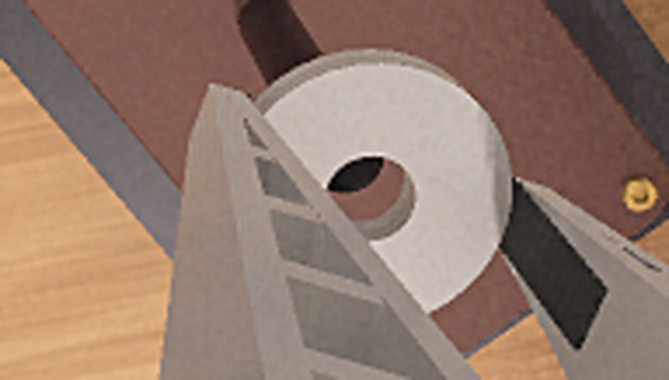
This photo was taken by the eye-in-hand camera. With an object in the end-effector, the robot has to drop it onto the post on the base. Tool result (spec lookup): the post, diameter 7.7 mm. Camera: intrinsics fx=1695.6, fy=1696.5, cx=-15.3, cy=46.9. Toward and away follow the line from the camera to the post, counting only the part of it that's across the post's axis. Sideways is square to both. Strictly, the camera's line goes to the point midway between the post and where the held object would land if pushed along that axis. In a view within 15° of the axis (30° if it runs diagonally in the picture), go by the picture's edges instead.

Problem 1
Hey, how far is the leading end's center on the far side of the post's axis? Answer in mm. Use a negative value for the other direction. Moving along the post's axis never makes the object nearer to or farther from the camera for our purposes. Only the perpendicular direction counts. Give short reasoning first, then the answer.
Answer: Leading end at (359, 180), post at (350, 163)
Gap along the axis ≈ 3.4 mm
Pushed straight on, it lands at (352, 168)
Its miss has a component of 5.2 px away from the camera
Scale that way ≈ 9.03 px/mm
Offset = 5.2 / 9.03 = 0.6 mm
Answer: +0.6

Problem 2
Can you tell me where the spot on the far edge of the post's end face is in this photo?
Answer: (360, 181)

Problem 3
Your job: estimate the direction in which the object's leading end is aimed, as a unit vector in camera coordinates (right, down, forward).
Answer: [0.00, -0.28, 0.96]
